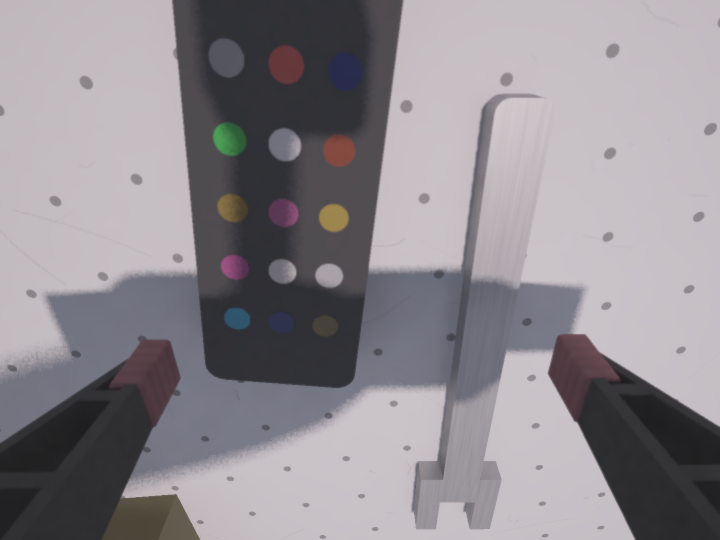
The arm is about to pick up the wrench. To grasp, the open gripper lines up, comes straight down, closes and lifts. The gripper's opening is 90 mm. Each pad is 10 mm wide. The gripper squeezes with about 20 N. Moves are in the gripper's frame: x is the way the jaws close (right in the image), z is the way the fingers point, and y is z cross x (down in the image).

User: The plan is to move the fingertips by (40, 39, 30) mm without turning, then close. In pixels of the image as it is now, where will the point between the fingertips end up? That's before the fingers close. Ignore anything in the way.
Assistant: (478, 385)

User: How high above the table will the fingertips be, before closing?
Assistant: 4 mm

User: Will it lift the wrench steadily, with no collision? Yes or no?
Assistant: Yes
